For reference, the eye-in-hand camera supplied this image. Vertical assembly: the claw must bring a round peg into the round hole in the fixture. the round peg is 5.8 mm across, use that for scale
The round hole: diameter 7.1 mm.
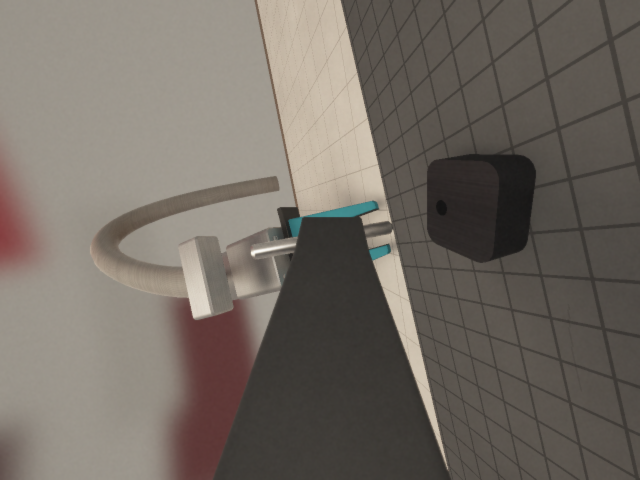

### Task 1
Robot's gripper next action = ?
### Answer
Swing the round peg's tail end 2 degrees toward the bottom of the picture, pivoting on its tip. Move the round peg 3.2 mm toward the top of the picture and 0.8 mm to the near side. Then guide it straight in.
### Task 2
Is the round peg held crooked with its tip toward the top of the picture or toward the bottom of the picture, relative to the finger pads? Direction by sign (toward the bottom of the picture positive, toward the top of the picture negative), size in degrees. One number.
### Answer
0
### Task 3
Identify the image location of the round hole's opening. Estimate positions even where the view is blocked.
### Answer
[441, 207]
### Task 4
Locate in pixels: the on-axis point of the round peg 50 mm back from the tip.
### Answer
[273, 248]
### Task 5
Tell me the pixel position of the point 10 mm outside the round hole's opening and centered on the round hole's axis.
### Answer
[422, 212]
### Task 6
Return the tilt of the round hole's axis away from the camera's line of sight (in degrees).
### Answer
51 degrees
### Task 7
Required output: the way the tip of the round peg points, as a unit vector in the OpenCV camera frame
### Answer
[0.94, -0.17, 0.29]
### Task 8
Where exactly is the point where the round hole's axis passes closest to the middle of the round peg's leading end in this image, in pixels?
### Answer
[389, 219]
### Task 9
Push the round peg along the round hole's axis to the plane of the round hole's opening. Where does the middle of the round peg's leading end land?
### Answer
[441, 215]
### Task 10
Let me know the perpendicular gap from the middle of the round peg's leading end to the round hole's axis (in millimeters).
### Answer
3.3 mm
